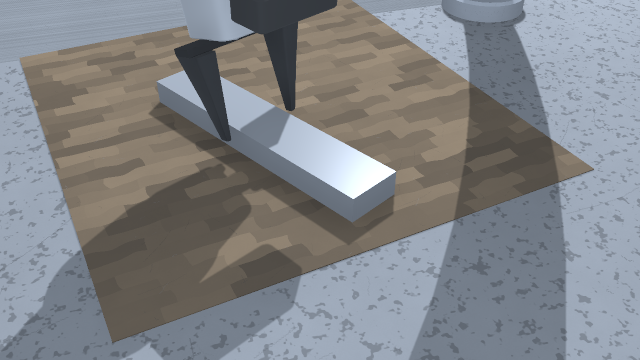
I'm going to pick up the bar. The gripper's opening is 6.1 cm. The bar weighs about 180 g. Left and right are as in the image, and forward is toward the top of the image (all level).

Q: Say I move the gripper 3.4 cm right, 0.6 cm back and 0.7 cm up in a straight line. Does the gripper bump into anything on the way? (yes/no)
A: yes
